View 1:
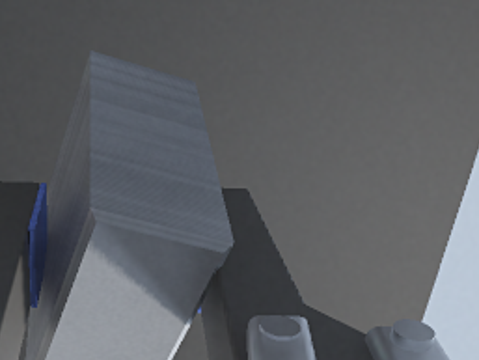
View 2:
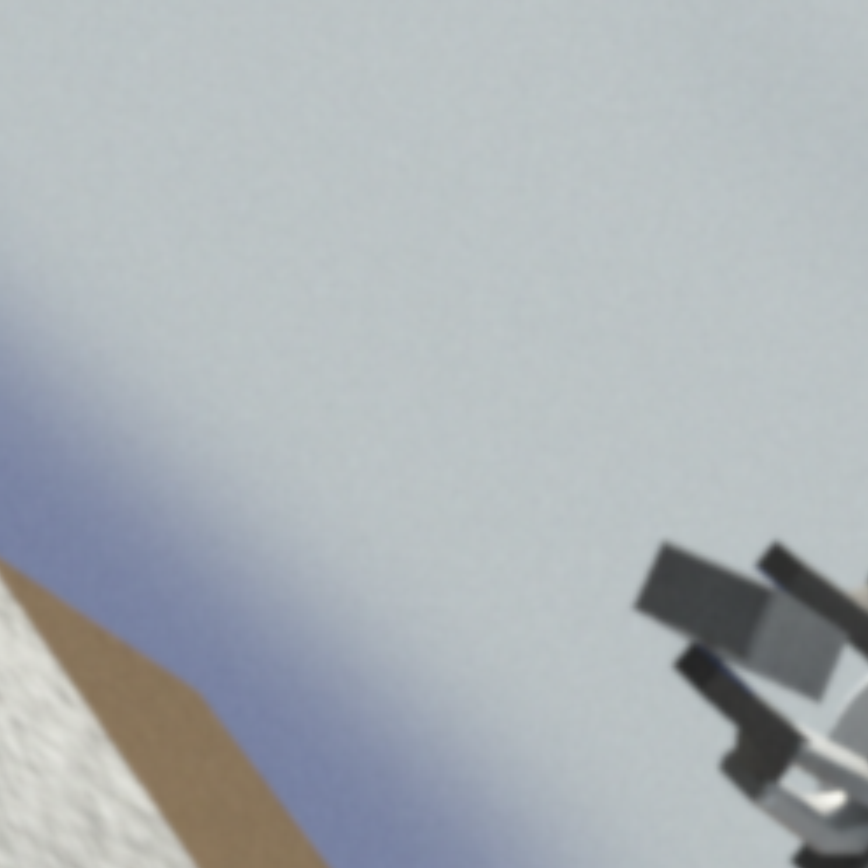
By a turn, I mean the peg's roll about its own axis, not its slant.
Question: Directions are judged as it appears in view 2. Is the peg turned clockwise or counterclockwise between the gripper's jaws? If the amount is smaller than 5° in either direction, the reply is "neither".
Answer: counterclockwise

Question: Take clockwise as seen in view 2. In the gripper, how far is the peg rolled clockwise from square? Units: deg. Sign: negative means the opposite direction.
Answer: -17

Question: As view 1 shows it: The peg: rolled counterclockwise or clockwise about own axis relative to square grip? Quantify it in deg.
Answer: clockwise, 17°

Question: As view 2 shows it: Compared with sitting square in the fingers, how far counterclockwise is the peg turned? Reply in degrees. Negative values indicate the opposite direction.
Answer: 17
